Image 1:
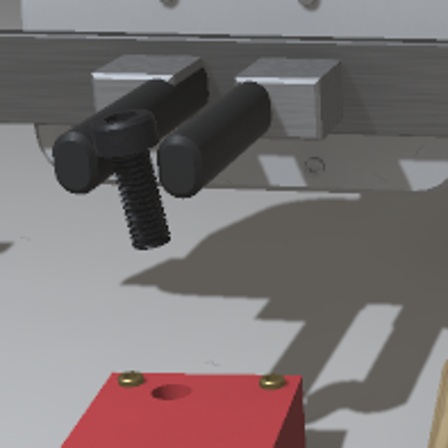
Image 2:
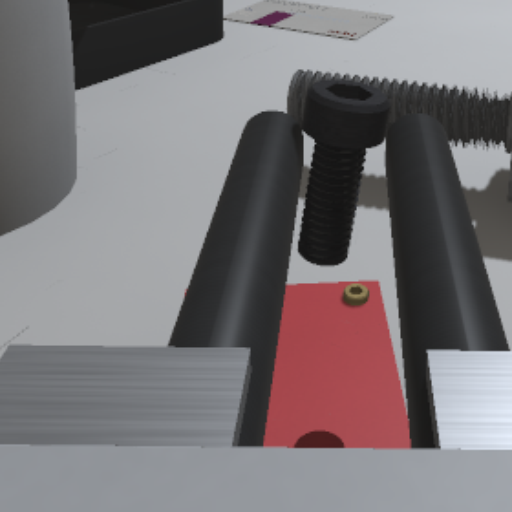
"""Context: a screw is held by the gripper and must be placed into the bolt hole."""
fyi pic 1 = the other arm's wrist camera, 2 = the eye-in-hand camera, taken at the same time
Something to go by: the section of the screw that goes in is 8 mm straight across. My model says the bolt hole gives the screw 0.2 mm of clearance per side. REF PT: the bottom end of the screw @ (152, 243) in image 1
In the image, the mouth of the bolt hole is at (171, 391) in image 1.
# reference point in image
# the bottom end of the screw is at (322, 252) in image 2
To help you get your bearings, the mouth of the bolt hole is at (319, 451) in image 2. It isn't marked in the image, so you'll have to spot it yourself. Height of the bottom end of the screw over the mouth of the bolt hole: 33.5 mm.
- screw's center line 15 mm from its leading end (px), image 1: (134, 171)
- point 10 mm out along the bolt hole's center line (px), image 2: (319, 399)
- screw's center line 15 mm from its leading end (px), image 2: (337, 161)
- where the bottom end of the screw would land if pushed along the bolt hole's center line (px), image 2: (320, 434)
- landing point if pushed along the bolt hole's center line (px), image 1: (165, 398)
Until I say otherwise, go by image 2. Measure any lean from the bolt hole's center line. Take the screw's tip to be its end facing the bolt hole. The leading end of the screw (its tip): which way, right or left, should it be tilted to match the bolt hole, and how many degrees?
Right, 8°
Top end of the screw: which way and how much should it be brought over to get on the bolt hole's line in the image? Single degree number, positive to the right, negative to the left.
-8°
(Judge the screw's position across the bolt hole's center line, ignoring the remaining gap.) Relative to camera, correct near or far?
Near
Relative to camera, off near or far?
Far
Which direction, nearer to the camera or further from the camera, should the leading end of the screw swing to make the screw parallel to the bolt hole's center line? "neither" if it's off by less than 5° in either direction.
neither
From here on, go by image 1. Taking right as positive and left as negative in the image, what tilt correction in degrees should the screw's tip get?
-9°
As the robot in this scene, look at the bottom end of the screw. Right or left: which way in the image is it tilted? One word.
right
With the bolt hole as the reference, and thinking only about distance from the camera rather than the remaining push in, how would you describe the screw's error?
Closer to the camera than the target
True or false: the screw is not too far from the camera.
True
